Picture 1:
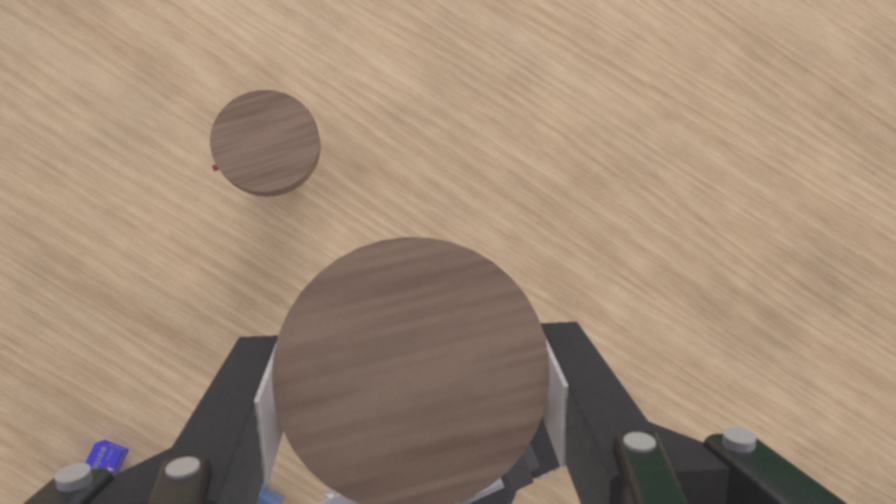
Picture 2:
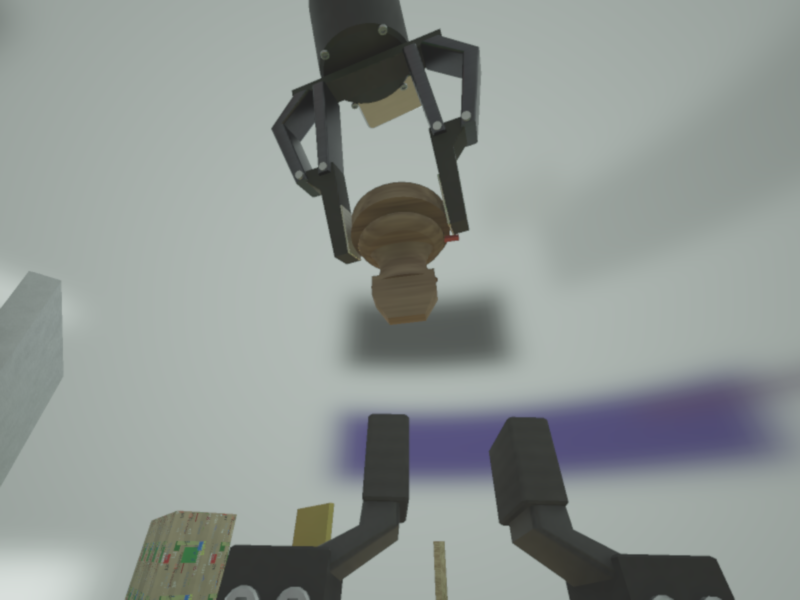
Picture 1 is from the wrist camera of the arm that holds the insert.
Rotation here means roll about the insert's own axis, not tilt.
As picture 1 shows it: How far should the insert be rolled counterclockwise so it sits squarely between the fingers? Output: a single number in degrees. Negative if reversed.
-11
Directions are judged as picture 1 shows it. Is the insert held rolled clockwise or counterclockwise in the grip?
counterclockwise
